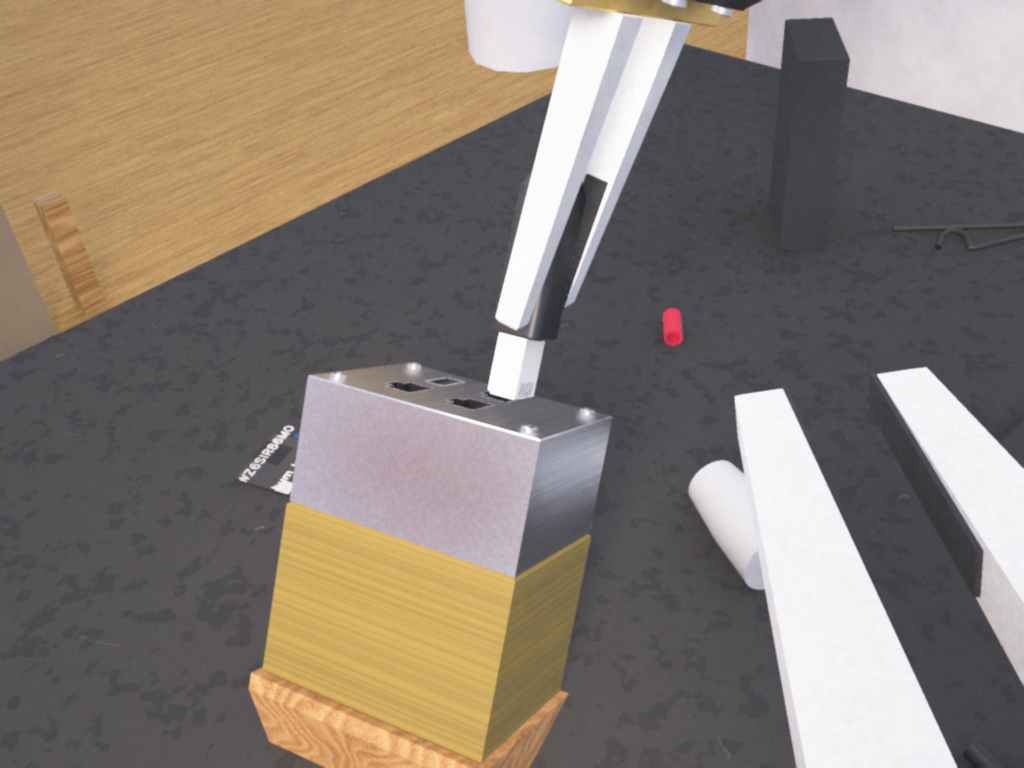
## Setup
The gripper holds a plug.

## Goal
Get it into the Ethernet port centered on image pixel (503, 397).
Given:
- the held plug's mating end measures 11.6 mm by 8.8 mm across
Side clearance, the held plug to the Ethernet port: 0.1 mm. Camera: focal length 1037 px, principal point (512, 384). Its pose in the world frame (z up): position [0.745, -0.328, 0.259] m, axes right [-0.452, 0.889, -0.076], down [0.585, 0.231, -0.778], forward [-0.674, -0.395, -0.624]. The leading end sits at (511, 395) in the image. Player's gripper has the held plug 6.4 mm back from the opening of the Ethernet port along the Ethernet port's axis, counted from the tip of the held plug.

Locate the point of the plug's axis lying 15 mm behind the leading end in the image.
(524, 335)
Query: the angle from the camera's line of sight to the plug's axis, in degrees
81°
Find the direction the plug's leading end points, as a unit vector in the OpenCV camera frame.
[-0.20, 0.97, 0.14]
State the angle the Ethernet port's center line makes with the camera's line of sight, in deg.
79°
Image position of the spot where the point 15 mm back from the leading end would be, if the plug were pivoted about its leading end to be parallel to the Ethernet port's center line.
(522, 335)
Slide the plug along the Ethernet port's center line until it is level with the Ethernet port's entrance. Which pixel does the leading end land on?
(507, 420)
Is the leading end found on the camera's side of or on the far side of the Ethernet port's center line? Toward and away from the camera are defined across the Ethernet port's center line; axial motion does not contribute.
Camera's side
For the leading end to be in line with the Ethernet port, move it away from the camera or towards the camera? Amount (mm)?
Away, 29.7 mm
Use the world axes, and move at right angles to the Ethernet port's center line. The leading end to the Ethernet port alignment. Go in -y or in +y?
-y
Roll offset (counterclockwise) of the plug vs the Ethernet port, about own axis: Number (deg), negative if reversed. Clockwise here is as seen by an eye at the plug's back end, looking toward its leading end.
0
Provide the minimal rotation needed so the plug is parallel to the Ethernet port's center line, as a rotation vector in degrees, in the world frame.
[1, 2, 0]
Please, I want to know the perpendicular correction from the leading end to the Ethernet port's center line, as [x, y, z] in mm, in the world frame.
[-22.4, -13.8, -14.0]
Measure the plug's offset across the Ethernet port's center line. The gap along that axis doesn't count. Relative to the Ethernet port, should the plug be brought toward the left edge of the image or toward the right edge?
It should be brought toward the left edge.
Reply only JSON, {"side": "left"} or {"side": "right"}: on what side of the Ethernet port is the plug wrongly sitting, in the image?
{"side": "right"}
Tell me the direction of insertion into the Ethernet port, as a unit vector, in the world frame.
[0.53, 0.00, -0.85]
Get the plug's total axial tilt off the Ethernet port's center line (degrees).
2°
